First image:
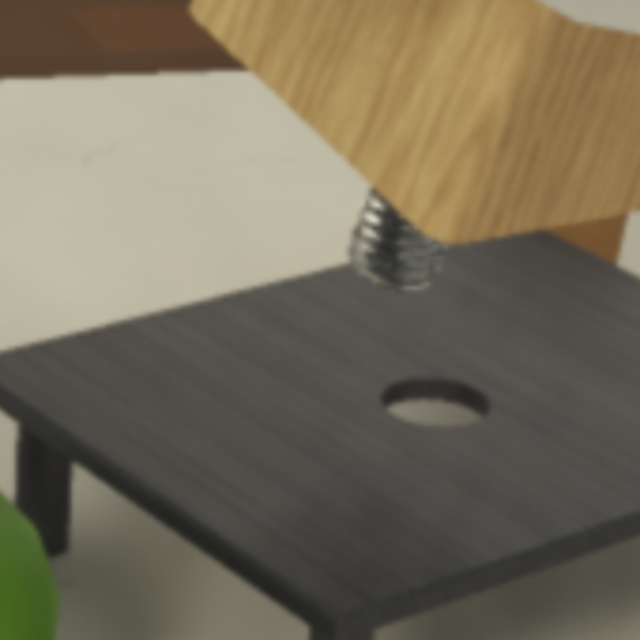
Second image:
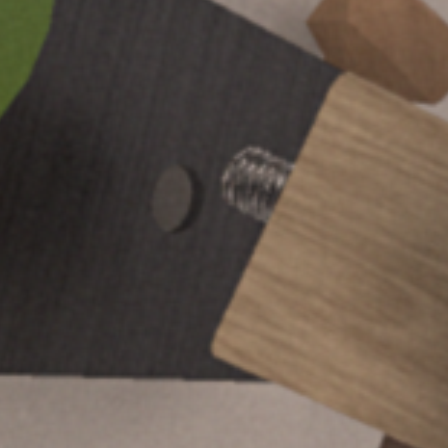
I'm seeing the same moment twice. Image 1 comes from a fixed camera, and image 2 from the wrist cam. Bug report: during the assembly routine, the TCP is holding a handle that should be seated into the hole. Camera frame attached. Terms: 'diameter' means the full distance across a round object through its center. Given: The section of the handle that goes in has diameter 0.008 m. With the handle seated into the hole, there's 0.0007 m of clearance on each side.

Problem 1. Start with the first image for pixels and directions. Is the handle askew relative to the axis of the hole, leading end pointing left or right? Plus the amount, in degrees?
Left, 15.1 deg

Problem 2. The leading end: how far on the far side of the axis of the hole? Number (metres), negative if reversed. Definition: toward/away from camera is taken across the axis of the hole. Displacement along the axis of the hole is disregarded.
0.0004

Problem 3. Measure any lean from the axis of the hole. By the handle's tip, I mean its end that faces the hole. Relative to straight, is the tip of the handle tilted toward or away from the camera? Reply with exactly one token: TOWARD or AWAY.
AWAY

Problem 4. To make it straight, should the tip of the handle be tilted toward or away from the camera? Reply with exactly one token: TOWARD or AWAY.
TOWARD
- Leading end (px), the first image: (389, 265)
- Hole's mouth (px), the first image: (435, 401)
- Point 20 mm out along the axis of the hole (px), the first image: (455, 182)
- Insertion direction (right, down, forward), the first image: [-0.06, 0.93, 0.36]
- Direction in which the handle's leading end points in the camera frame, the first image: [-0.31, 0.82, 0.49]
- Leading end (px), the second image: (241, 175)
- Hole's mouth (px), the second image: (178, 198)
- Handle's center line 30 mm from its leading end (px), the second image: (438, 269)
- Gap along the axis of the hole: 0.0119 m
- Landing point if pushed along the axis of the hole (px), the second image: (167, 167)
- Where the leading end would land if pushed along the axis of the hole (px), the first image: (378, 394)
